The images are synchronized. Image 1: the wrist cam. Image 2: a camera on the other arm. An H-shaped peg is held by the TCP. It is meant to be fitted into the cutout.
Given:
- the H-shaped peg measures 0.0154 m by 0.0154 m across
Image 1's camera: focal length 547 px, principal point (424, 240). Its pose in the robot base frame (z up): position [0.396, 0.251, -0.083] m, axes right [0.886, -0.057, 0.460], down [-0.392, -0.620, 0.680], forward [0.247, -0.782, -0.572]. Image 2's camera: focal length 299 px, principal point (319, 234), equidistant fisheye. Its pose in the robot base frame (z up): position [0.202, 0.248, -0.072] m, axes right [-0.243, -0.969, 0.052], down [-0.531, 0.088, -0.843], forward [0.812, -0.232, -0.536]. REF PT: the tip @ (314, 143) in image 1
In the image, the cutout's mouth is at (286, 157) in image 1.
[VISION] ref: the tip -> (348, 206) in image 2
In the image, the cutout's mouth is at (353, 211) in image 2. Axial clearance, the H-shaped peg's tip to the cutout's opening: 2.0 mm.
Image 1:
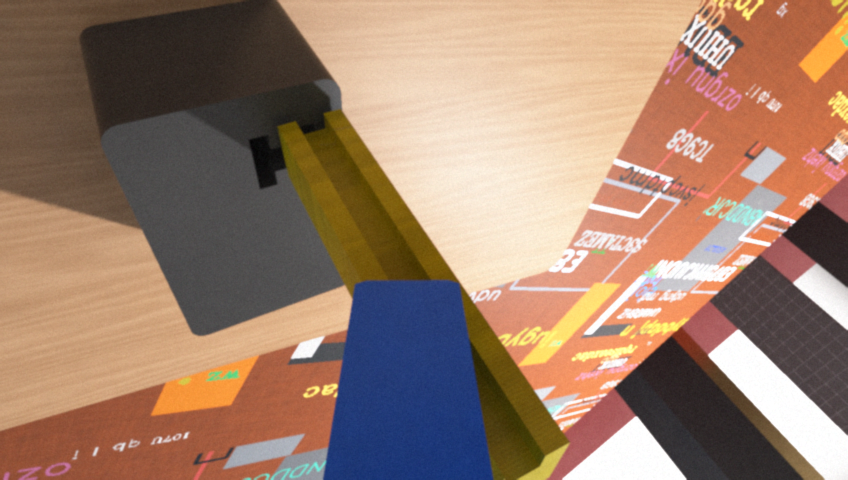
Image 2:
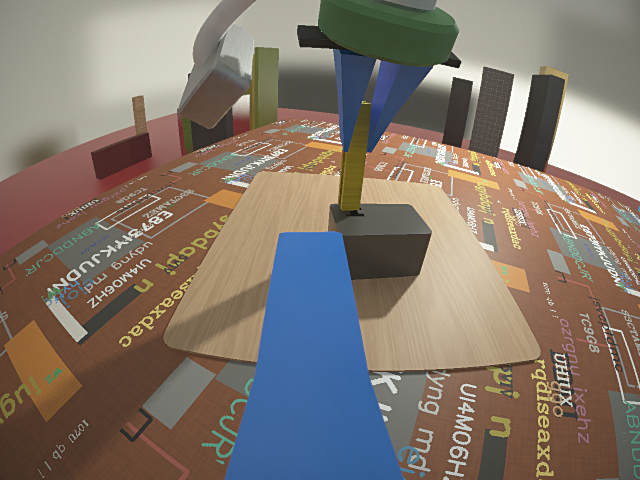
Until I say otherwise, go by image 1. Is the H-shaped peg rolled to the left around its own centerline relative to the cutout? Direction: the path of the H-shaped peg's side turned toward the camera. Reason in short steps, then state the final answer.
Across its tip, its midline runs from (283, 152) to (343, 134)
Matched to the cutout, that would run from (283, 151) to (343, 135)
So it's rolled about 2° to the left
Final answer: Yes
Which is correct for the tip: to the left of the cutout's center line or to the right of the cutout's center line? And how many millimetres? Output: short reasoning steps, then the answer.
Tip at (314, 143), cutout at (286, 157)
Gap along the axis ≈ 2.0 mm
Pushed straight in, it lands at (311, 138)
Its miss has a component of 30.8 px to the right
Scale that way ≈ 4.13 px/mm
Offset = 30.8 / 4.13 = 7.5 mm
Final answer: 7.5 mm right
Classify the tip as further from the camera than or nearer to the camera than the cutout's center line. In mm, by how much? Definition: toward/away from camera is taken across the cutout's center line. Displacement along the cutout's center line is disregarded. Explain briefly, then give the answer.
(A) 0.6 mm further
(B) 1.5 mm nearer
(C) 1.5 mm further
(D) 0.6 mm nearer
Image 1: tip at (314, 143), cutout at (286, 157)
Image 2: tip at (348, 206), cutout at (353, 211)
Let g be the gap along the axis, d the offset away from image 1's camera, and s the offset to the right in image 1
s ≈ 7.5 mm
In image 1 it looks 0.0 mm out along the axis: 0.65 g + 0.76 d - 0.03 s = 0.0
In image 2 it looks -5.2 mm across the axis (right is positive): 0.84 d - 0.53 s = -5.2
Solving: g = 2.1 mm, d = -1.5 mm
Final answer: B
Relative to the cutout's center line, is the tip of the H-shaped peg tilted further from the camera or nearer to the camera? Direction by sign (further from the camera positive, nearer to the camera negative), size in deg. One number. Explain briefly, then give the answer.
If it were straight, the H-shaped peg would be seen about 41° from end-on
It's seen about 41° from end-on
Its back end leans 41 - 41 = 0°
Final answer: 0
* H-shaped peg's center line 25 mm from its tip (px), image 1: (354, 210)
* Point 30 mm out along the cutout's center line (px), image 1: (330, 240)
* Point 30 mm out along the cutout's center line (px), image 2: (357, 178)
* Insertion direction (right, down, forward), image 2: [-0.05, 0.84, 0.54]
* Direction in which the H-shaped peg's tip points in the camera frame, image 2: [-0.05, 0.84, 0.54]
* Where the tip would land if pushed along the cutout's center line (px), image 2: (348, 208)
